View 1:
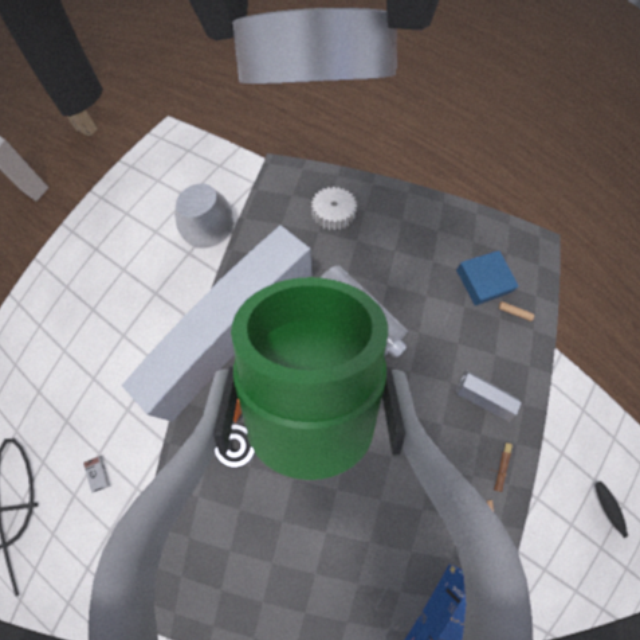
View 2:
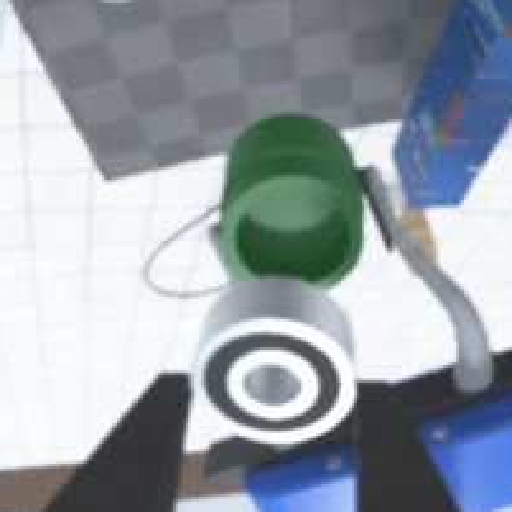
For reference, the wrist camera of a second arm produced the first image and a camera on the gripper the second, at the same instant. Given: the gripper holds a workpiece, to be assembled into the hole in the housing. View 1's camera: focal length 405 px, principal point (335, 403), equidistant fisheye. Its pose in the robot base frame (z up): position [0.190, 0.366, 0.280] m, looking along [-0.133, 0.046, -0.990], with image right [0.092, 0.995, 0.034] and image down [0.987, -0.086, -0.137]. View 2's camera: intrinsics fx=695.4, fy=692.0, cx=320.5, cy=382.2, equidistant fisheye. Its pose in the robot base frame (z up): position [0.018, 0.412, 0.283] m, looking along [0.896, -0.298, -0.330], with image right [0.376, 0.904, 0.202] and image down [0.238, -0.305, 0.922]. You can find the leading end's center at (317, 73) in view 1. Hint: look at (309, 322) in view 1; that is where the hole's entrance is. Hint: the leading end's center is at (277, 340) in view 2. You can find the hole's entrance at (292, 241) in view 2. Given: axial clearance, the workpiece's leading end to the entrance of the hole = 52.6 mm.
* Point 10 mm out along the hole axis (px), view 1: (309, 287)
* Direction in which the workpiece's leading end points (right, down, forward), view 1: [0.02, 0.62, 0.78]
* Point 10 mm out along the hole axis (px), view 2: (293, 262)
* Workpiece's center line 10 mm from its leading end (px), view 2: (273, 378)
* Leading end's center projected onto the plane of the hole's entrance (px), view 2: (277, 204)
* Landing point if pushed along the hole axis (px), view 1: (313, 293)
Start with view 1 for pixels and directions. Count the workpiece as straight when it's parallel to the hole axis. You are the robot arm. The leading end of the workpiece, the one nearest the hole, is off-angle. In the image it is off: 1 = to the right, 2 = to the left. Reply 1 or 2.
1
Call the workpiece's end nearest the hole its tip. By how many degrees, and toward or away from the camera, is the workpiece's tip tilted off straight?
2 degrees, toward the camera.
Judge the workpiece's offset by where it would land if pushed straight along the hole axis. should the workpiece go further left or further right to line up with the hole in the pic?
further left
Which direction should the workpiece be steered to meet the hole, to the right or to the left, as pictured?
It should be steered to the left.
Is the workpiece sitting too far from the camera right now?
Yes
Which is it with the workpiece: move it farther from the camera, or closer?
Move it closer to the camera, 11.0 mm.
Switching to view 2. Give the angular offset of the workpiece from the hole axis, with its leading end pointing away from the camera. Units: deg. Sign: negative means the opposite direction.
0
